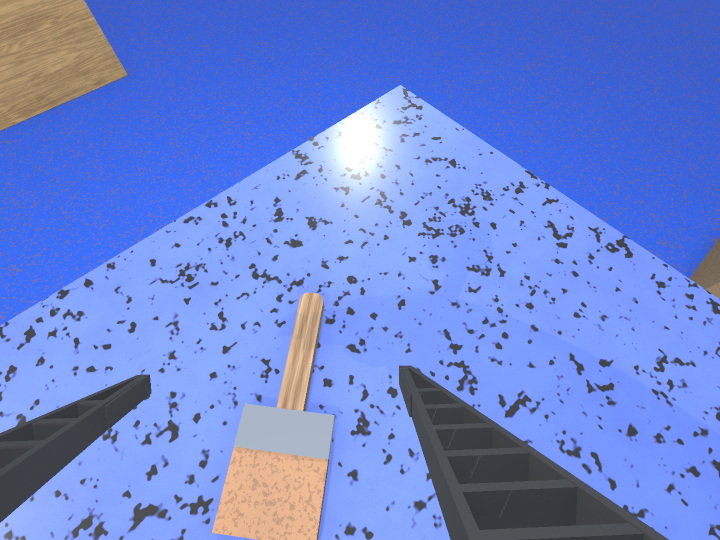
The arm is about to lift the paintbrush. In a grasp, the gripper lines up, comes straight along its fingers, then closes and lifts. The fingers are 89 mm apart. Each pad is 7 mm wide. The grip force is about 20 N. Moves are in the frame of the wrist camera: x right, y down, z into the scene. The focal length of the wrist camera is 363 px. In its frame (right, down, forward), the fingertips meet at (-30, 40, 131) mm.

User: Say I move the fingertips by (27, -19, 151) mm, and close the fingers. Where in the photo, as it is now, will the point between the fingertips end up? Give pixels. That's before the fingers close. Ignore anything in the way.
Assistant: (355, 296)

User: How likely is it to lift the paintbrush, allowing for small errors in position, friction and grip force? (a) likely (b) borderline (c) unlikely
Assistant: c

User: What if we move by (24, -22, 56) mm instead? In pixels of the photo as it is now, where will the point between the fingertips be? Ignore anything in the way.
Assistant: (347, 303)

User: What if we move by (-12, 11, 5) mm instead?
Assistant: (246, 406)

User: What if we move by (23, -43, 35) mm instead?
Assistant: (343, 262)

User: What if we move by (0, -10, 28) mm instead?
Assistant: (290, 337)
